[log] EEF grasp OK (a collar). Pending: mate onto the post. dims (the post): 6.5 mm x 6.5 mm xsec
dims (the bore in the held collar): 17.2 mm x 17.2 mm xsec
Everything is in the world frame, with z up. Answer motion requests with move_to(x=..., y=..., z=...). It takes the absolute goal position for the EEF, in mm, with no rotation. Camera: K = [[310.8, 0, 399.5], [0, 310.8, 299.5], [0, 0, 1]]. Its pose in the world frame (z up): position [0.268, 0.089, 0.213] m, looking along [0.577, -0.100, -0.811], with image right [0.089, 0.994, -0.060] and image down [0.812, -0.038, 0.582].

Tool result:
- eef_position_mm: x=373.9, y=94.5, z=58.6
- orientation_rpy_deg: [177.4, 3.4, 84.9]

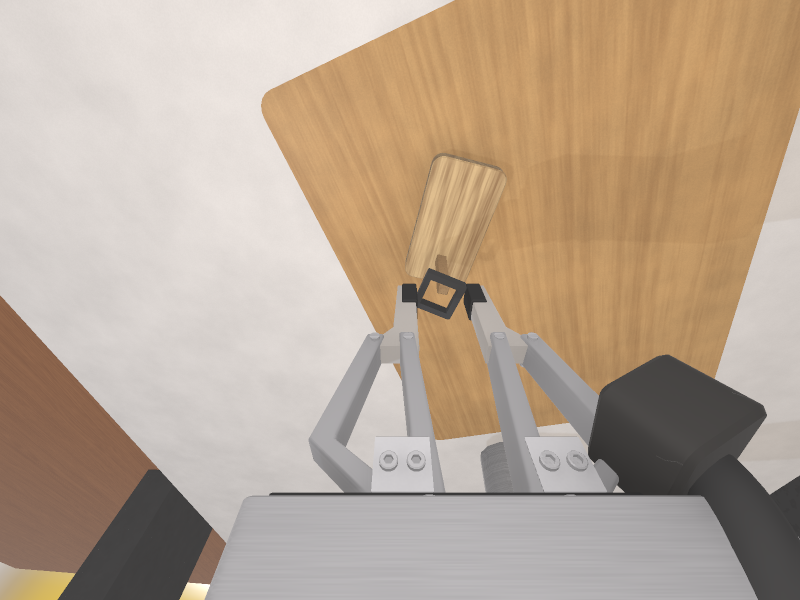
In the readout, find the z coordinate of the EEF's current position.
58.6 mm

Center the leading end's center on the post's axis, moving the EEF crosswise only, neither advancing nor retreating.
move_to(x=374.6, y=97.2, z=58.6)
